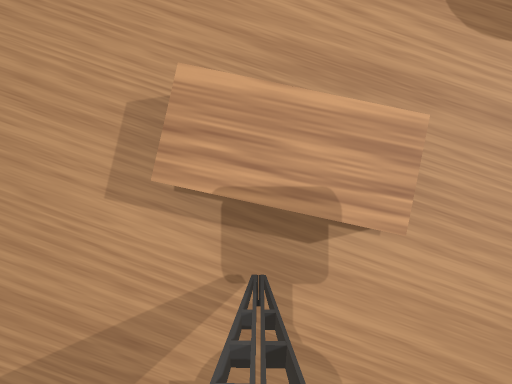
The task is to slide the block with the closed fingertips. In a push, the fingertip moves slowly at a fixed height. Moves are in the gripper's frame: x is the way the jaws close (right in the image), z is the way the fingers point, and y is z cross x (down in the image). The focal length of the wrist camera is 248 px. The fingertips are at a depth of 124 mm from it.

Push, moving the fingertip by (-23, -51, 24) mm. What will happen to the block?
It slides, and turns clockwise by about 15° (seen from above).
